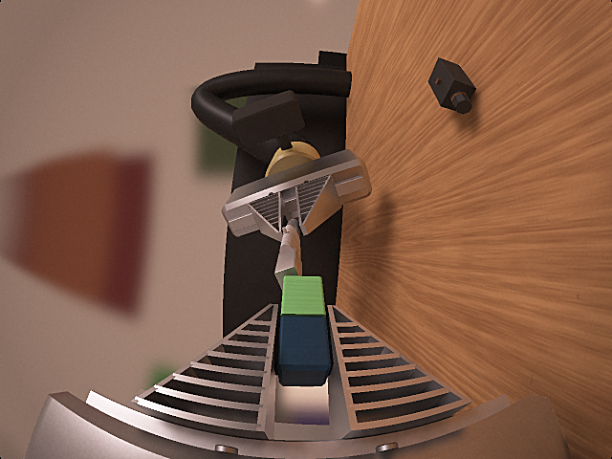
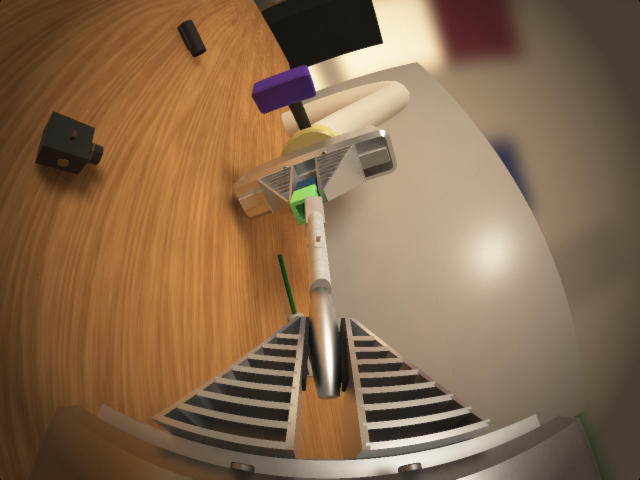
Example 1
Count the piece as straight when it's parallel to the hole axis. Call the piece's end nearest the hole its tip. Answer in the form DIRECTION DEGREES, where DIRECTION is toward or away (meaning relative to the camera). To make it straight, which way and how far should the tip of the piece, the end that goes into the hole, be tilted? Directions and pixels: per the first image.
away 15

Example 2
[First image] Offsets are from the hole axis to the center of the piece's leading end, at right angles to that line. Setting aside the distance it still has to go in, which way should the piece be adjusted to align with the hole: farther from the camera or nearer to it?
Farther

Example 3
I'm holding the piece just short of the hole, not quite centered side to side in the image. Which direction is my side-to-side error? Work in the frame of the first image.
Leftward.

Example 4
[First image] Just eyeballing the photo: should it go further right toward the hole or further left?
It should go further right.
